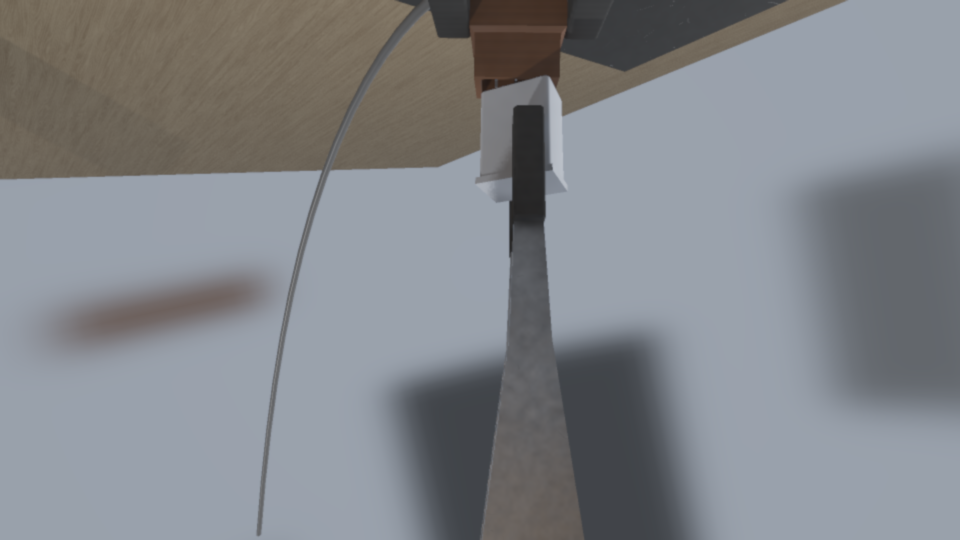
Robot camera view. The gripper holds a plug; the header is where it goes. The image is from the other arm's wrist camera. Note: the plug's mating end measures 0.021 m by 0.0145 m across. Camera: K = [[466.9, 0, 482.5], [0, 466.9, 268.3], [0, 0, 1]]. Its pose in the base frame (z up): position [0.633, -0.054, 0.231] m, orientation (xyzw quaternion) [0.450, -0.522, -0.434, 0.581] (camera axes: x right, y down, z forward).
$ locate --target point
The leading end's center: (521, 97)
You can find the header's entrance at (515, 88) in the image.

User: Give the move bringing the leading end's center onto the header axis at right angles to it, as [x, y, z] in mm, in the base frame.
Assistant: [-4.1, 1.4, -0.3]
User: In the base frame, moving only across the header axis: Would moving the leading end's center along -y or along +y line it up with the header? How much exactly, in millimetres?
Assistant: 1.4 mm +y
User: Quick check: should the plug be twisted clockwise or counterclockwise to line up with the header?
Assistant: clockwise
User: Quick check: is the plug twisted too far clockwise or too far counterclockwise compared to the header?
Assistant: counterclockwise
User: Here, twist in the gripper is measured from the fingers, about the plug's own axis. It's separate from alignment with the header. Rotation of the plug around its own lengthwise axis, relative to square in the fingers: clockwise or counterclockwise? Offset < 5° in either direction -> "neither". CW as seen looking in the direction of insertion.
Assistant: counterclockwise
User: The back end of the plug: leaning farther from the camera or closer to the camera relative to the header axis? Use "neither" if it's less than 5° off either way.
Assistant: closer
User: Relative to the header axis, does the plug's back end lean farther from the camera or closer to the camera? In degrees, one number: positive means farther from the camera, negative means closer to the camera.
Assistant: -15
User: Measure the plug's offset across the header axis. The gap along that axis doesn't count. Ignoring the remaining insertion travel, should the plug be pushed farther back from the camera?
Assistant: Yes.
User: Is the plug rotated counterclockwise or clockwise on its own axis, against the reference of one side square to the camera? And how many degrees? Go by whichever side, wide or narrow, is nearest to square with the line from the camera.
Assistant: 20° counterclockwise
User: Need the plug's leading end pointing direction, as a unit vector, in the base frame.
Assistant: [-0.28, -0.24, -0.93]
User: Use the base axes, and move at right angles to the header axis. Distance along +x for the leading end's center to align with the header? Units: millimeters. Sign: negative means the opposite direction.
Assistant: -4.1
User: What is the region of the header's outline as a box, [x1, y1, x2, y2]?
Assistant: [480, 79, 552, 97]
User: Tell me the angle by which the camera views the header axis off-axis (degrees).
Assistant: 70
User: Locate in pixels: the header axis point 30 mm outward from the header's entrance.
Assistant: (513, 186)
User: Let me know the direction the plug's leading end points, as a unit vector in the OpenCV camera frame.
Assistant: [0.02, -0.97, 0.24]
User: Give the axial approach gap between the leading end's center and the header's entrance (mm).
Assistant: 3.9
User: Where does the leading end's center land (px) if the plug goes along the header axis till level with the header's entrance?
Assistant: (522, 83)
